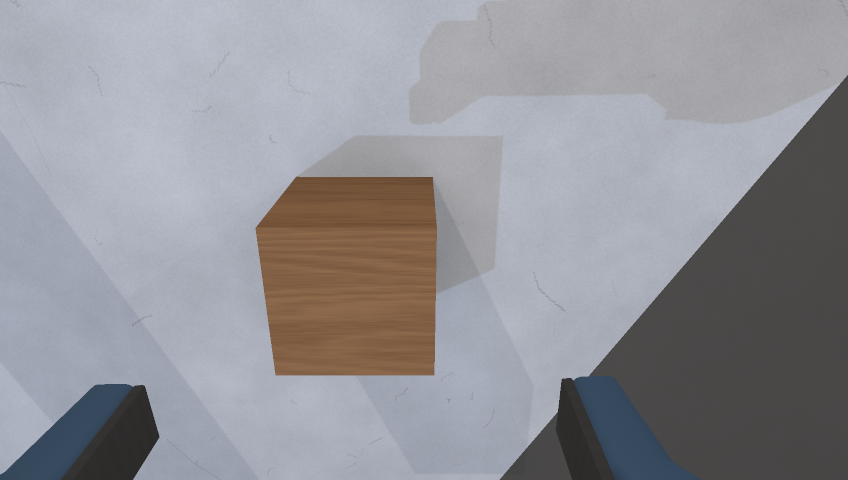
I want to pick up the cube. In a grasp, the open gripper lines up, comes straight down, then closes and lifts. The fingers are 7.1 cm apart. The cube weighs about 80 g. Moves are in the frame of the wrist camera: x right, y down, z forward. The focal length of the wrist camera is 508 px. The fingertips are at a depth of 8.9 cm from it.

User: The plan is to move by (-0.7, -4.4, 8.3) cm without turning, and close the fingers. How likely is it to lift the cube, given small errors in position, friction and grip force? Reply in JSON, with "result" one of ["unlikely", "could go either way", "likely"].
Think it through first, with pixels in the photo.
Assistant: Open fingertips: (262, 199) and (471, 195)
Their height above the table: 2.0 cm
Way in: clear.
The fingers overlap it by 3.1 cm from their tips.
Width at the pads: 5.1 cm
Once gripped, the pads press on it head-on.
Weight: about 80 g
Center of mass: (360, 268), 2.4 cm horizontally from the middle of where it's gripped
The pads can hold that.
Answer: {"result": "likely"}

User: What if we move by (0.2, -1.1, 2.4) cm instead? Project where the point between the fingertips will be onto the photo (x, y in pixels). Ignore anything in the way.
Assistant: (381, 321)
